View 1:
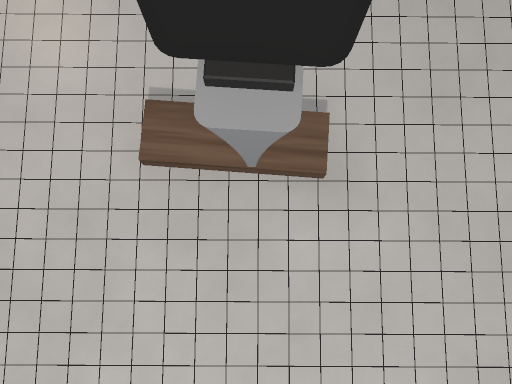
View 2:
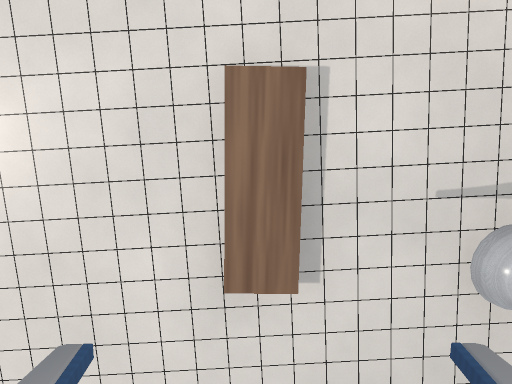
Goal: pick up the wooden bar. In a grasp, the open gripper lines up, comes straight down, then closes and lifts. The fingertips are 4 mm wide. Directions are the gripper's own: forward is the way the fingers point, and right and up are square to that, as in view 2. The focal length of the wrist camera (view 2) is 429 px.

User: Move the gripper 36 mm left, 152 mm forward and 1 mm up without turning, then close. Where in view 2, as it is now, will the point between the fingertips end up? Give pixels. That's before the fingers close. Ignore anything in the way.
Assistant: (200, 208)

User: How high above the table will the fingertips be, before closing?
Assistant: 9 mm

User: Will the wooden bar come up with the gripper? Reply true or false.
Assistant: false

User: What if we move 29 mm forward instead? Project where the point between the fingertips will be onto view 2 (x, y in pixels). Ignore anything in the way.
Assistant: (268, 299)

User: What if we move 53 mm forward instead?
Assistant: (265, 270)
